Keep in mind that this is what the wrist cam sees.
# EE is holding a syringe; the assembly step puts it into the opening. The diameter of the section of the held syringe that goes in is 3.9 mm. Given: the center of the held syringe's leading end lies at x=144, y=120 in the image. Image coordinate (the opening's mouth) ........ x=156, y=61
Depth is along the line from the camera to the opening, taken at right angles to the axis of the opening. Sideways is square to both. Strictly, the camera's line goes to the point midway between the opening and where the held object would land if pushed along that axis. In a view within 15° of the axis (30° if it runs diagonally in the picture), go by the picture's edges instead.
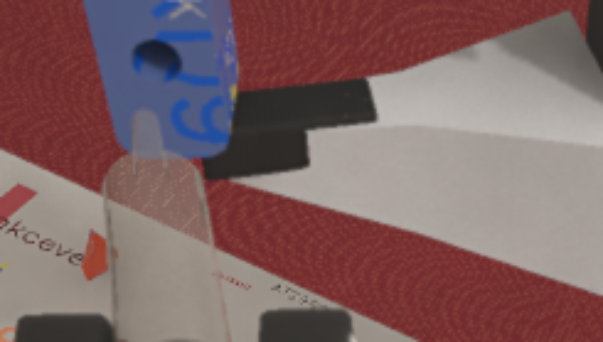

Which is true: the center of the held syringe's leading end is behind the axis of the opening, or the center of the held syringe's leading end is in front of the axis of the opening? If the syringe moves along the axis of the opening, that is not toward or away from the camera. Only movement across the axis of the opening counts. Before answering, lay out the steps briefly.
Tip at x=144, y=120, opening at x=156, y=61
Gap along the axis ≈ 7.9 mm
Pushed straight in, it lands at x=153, y=85
Its miss has a component of 23.4 px away from the viewer
Scale that way ≈ 6.39 px/mm
Offset = 23.4 / 6.39 = 3.7 mm
So: Behind

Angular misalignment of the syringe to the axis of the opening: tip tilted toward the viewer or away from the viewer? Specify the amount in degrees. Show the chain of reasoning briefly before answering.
Tip at x=144, y=120
30 mm back along its center line: x=163, y=269
If it were straight, that would be at x=104, y=284
The difference has a component of 23.9 px toward the viewer
At about 6.6 px/mm, that's 23.9 / 6.6 = 3.6 mm
Its tail end leans asin(3.6 / 30) = 7° that way, so its tip points away from the viewer
So: Away, 7 deg

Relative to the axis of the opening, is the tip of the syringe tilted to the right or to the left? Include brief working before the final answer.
Tip at x=144, y=120
30 mm back along its center line: x=163, y=269
If it were straight, that would be at x=104, y=284
The difference has a component of 53.3 px to the right
At about 9.55 px/mm, that's 53.3 / 9.55 = 5.6 mm
Its tail end leans asin(5.6 / 30) = 11° that way, so its tip points to the left
So: Left

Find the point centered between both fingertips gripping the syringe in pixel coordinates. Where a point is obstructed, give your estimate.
x=192, y=335

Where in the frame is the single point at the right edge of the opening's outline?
x=181, y=68

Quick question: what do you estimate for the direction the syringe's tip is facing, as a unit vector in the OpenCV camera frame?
[-0.24, -0.66, 0.71]

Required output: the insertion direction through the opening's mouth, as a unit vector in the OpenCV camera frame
[-0.03, -0.72, 0.70]

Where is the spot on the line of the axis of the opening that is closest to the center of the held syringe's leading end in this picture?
x=147, y=96
